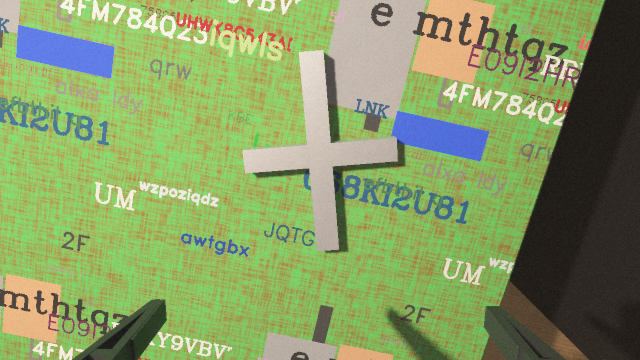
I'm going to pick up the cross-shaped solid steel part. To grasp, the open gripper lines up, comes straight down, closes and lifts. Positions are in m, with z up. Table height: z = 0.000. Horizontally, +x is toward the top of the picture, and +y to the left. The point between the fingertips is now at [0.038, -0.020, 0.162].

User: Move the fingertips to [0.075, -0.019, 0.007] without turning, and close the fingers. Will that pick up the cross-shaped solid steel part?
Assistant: No
